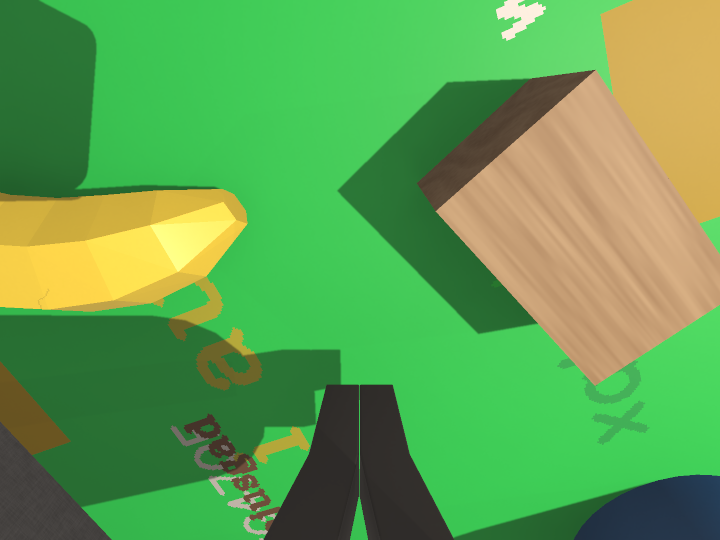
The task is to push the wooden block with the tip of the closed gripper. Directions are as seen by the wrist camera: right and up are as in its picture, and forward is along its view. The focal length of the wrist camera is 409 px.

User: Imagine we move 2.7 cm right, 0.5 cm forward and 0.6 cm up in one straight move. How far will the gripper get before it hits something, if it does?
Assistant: All the way
